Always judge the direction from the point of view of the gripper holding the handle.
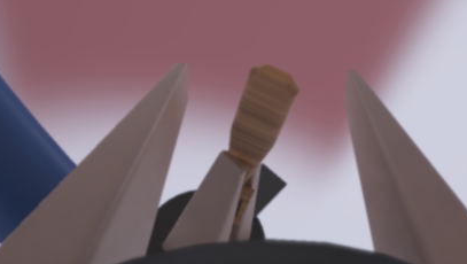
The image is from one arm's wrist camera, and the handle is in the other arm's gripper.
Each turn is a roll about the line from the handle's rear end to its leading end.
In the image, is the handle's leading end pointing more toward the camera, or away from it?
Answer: Toward
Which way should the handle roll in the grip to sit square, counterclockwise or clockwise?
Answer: Counterclockwise
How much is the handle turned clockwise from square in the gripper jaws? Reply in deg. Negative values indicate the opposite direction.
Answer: 18
